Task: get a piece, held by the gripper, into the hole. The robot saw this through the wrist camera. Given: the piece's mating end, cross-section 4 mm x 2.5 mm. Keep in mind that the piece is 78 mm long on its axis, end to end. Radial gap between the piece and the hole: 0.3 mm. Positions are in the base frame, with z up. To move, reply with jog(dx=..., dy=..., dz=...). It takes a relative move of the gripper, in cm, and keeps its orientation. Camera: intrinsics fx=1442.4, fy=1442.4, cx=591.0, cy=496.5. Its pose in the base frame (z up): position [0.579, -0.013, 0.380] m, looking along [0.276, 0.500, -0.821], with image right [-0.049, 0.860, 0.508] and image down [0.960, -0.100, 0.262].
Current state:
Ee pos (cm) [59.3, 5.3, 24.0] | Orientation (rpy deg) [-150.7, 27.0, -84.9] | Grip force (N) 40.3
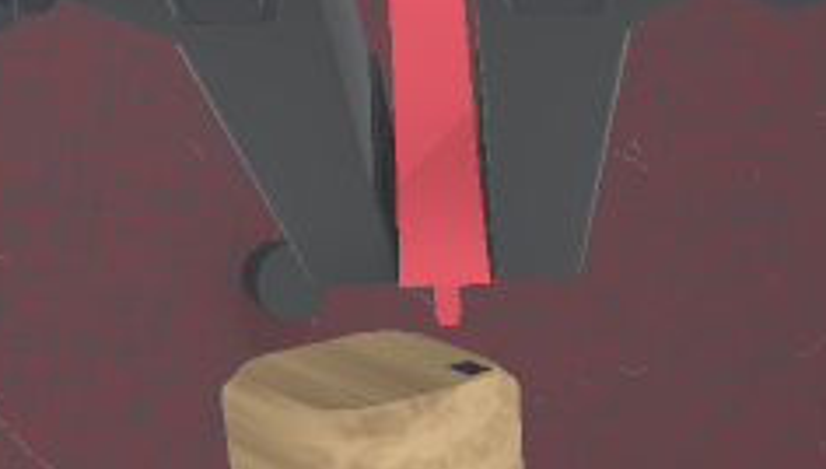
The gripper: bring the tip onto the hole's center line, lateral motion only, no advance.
jog(dx=0.0, dy=0.1, dz=0.1)
